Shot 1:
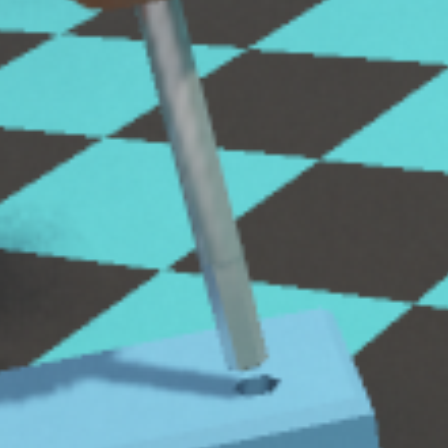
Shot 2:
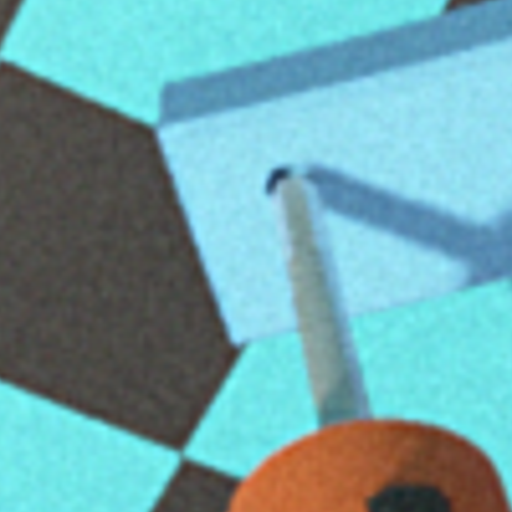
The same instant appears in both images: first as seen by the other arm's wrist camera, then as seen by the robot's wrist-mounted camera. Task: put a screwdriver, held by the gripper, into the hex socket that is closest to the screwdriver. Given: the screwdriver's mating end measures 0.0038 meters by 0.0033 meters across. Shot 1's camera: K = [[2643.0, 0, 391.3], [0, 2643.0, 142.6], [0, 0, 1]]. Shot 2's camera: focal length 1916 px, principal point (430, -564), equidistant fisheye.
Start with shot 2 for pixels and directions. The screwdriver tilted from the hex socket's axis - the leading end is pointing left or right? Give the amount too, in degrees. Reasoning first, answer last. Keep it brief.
Leading end at (294, 191)
30 mm back along its center line: (351, 445)
If it were straight, that would be at (304, 407)
The difference has a component of 44.9 px right
At about 15.2 px/mm, that's 44.9 / 15.2 = 3.0 mm
Its rear end leans asin(3.0 / 30) = 6° that way, so its leading end points left
So: left, 6 deg
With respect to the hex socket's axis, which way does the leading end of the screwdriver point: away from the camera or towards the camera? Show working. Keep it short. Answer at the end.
Leading end at (294, 191)
30 mm back along its center line: (351, 445)
If it were straight, that would be at (304, 407)
The difference has a component of 42.0 px away from the camera
At about 11.72 px/mm, that's 42.0 / 11.72 = 3.6 mm
Its rear end leans asin(3.6 / 30) = 7° that way, so its leading end points towards the camera
So: towards
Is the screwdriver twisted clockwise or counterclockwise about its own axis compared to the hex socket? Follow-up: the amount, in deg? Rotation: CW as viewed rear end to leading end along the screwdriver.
Can't tell exactly from this view: somewhere between 10 deg clockwise and 20 deg counterclockwise. I'd look again from closer, or from another side.
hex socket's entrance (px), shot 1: (256, 386)
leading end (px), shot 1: (248, 365)
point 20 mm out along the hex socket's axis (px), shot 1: (221, 176)
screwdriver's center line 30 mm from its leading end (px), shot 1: (165, 35)
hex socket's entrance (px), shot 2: (290, 185)
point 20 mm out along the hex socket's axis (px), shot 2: (295, 317)
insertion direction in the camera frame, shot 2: [-0.09, -0.12, 0.99]
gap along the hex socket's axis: 2.4 mm
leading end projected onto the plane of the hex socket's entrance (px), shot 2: (293, 177)
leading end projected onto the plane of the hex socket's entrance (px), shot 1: (252, 390)
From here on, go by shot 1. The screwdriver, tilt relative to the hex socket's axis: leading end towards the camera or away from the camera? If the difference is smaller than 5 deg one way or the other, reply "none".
towards
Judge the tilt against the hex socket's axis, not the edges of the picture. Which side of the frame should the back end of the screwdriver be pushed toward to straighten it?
Right
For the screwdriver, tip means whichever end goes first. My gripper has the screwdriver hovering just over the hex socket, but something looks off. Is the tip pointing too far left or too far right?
Too far right.
